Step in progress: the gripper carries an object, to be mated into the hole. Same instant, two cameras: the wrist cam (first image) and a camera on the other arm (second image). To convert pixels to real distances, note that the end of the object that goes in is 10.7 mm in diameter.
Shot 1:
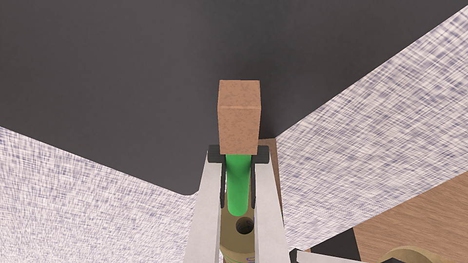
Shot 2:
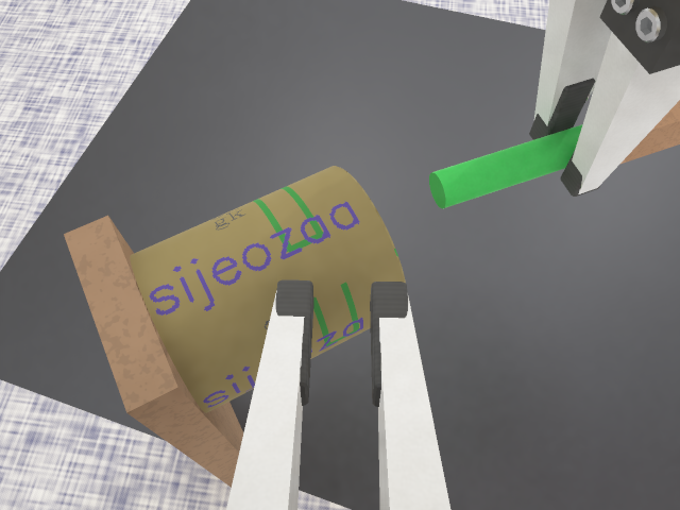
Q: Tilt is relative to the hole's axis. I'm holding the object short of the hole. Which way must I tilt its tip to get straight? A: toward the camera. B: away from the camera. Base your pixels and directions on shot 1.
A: A

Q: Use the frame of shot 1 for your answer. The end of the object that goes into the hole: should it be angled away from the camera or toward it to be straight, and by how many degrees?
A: Toward the camera, 3°

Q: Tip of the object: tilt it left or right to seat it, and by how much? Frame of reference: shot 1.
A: Right by 8°

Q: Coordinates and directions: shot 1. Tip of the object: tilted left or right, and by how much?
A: Left by 8°

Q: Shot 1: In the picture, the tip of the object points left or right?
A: left

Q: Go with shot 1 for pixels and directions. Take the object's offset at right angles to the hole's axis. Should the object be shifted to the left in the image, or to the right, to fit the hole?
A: It should be shifted to the right.
